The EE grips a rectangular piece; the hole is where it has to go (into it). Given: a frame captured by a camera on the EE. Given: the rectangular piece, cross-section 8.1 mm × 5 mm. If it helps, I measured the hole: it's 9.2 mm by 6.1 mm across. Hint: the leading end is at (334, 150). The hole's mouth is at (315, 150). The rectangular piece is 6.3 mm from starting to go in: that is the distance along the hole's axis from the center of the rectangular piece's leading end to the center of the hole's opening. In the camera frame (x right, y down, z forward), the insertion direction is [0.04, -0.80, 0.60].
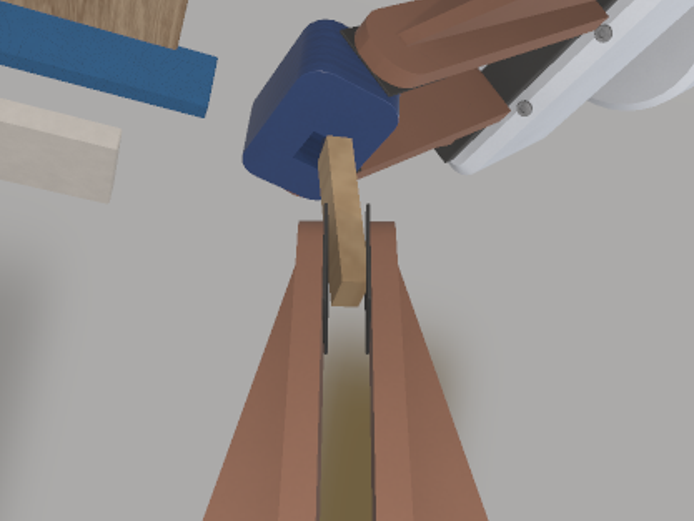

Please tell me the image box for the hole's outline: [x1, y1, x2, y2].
[292, 131, 339, 169]
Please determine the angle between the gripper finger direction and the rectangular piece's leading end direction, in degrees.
7°
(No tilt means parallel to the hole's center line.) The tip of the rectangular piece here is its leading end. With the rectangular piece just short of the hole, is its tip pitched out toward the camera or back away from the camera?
Out toward the camera
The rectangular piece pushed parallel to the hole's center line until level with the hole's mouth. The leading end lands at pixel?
(336, 128)
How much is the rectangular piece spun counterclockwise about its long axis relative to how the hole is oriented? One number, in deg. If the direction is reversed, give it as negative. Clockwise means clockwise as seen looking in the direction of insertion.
+16
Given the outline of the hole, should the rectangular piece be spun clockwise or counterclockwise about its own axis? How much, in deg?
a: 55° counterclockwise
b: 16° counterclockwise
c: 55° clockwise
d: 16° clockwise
d
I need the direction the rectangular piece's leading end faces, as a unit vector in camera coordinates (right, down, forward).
[-0.11, -0.83, 0.55]
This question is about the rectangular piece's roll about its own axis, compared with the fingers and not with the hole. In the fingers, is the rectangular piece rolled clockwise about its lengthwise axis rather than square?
Yes
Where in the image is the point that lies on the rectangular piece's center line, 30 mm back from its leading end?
(348, 275)
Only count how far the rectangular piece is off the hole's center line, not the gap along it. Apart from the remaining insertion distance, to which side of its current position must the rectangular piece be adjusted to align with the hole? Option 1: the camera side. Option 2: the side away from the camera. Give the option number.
2
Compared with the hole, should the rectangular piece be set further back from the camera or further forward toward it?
Further back
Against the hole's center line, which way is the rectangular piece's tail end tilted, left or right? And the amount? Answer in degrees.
Right, 9°
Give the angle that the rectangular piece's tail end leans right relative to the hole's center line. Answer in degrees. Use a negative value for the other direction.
+9
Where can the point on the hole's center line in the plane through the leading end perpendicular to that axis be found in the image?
(313, 172)
